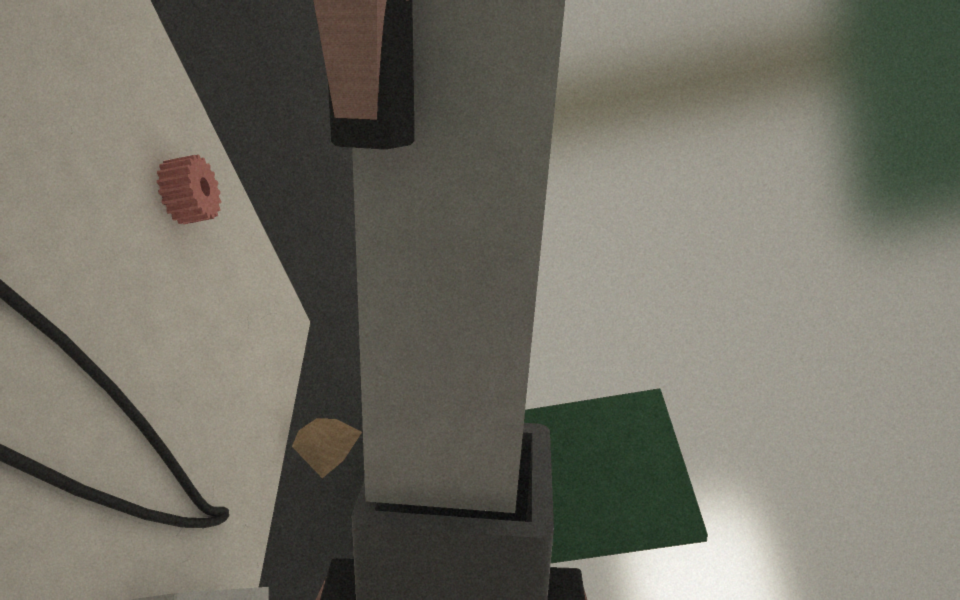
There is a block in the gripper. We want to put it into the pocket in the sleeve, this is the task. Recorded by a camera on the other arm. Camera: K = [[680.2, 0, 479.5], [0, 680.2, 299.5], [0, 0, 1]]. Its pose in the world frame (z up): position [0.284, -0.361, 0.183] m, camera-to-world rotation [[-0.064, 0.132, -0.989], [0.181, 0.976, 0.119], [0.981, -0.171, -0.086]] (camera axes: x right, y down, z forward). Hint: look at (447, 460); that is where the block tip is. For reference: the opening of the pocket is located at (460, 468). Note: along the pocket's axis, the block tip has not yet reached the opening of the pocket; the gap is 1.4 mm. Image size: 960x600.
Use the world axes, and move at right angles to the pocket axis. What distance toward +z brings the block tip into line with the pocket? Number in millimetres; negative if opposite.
2.5

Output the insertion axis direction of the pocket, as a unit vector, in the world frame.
[-0.25, 0.94, -0.22]

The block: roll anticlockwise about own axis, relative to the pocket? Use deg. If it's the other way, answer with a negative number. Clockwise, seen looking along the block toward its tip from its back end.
1

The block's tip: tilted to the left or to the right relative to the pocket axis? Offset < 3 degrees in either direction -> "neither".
neither

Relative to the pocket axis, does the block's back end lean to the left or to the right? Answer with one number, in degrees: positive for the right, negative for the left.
1

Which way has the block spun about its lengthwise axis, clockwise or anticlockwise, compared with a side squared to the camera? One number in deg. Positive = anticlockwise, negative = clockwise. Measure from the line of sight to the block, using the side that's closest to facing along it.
-4

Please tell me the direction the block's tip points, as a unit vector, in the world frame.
[-0.33, 0.91, -0.24]

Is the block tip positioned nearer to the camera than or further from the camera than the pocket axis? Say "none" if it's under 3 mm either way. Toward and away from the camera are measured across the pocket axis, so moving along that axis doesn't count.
none

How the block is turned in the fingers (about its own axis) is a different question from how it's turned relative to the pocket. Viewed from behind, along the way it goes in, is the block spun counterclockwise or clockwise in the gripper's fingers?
counterclockwise

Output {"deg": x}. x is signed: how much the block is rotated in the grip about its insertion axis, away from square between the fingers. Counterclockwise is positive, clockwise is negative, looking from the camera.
{"deg": 21}

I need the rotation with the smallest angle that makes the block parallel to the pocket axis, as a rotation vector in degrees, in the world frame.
[1, -1, -5]

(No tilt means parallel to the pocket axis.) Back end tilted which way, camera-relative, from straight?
Toward the camera.

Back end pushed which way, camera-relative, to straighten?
Away from the camera.
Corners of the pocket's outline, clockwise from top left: (402, 424), (532, 433), (532, 522), (374, 510)
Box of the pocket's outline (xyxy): [374, 424, 532, 522]
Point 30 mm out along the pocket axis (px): (464, 322)
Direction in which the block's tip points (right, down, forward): [-0.05, 0.89, 0.46]
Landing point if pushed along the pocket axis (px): (447, 467)
